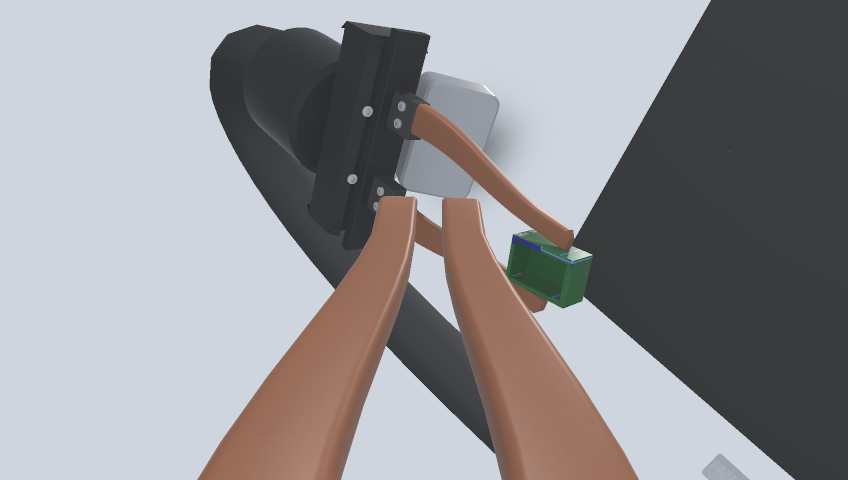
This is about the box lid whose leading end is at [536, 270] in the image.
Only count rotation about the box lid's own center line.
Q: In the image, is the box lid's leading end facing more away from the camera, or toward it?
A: Toward
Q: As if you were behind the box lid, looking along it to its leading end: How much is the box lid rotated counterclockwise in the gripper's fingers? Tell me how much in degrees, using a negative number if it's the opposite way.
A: -10
